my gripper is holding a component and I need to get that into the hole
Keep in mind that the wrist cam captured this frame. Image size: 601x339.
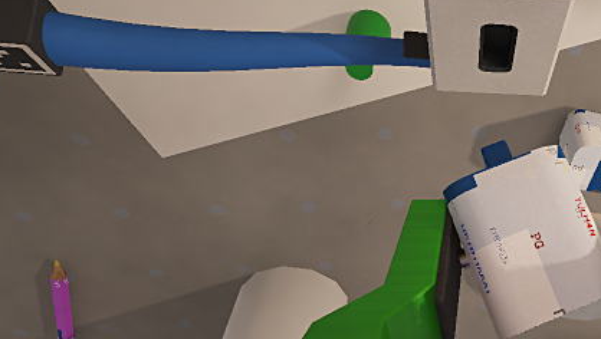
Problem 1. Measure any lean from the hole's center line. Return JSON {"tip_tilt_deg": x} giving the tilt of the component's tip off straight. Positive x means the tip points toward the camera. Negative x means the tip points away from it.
{"tip_tilt_deg": 2}
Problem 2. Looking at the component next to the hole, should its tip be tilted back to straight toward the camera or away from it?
Its tip should be tilted back away from the camera.
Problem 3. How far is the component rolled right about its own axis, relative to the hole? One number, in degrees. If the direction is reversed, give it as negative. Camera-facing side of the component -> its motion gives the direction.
-7
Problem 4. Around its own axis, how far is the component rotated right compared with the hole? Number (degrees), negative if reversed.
-7
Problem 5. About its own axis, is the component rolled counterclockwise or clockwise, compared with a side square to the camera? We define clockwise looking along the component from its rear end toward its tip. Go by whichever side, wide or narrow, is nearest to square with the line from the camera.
clockwise
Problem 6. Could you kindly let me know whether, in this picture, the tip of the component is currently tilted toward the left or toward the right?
The tip is tilted toward the left.
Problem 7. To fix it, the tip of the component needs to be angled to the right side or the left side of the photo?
It needs to be angled to the right side.
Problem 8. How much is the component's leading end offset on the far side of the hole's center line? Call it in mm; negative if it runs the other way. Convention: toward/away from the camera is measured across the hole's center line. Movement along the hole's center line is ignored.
+4.4
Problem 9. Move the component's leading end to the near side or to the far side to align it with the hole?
near side
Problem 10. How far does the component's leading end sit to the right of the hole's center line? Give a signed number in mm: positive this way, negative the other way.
-0.3
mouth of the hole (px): (497, 50)
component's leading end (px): (495, 156)
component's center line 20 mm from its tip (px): (527, 235)
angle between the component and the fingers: 41°
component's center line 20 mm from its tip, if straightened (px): (494, 240)
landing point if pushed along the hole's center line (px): (495, 59)
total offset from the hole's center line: 4.4 mm
